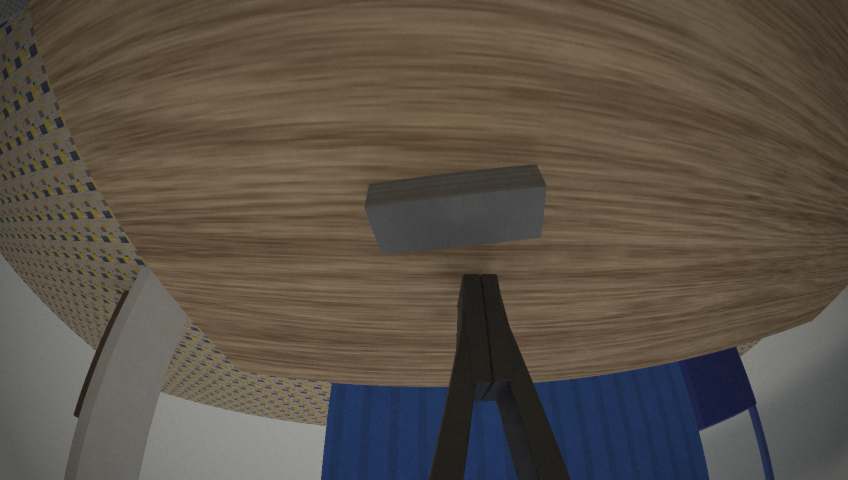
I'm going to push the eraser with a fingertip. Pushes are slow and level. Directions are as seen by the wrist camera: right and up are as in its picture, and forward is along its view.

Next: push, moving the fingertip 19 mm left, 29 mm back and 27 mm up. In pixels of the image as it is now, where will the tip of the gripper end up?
(428, 213)

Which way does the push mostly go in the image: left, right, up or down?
up

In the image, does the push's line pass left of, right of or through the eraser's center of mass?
Left of it

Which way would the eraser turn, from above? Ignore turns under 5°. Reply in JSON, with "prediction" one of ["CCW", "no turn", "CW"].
{"prediction": "CW"}
